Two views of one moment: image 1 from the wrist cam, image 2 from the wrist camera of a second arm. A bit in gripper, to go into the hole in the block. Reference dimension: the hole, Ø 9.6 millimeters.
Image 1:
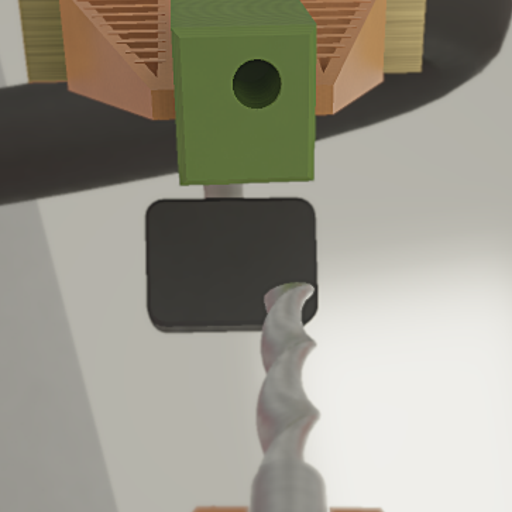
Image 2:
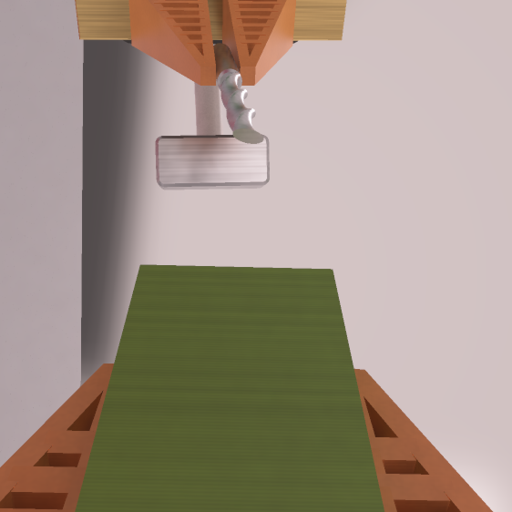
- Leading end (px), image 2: [248, 136]
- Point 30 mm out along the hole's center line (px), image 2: [247, 269]
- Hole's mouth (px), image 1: [256, 84]

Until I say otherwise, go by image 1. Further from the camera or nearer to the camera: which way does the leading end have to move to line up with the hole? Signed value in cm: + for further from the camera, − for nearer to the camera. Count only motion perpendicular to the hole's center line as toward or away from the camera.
-1.57

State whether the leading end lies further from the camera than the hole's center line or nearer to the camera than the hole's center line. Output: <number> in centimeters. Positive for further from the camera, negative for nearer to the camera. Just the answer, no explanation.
1.57

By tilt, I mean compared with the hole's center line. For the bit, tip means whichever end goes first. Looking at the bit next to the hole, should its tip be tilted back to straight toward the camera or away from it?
Its tip should be tilted back toward the camera.
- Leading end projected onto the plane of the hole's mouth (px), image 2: [249, 285]
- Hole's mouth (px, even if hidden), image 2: [247, 367]
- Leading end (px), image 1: [288, 294]
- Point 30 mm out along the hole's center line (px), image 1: [270, 126]
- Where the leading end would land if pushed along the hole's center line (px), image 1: [257, 165]

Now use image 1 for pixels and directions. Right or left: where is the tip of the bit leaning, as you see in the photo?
right
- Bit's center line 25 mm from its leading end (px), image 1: [288, 369]
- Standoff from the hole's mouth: 6.25 cm
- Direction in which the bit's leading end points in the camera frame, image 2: [0.10, 0.50, -0.86]

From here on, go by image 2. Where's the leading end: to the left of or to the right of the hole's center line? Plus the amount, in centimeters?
0.04 cm right

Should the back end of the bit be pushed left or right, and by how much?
Right, 6.0°

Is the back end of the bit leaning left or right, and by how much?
Left, 6.0°
